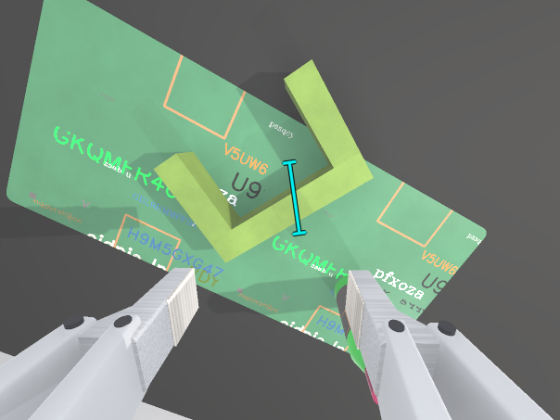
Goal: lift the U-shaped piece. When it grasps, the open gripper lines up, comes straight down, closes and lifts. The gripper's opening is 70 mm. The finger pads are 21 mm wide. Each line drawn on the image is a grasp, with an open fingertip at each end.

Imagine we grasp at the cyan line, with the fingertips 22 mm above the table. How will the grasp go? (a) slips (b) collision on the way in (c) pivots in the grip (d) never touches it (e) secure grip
e
